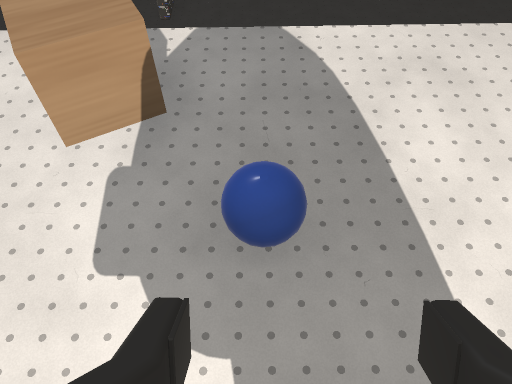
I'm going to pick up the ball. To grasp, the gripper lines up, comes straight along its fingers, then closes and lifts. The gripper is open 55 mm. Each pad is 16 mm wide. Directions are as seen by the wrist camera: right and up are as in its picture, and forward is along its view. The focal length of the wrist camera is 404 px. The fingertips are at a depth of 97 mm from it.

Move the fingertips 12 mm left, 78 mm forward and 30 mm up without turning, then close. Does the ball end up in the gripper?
Yes

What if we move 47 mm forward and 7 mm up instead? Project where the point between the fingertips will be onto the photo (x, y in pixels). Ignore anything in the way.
(288, 264)
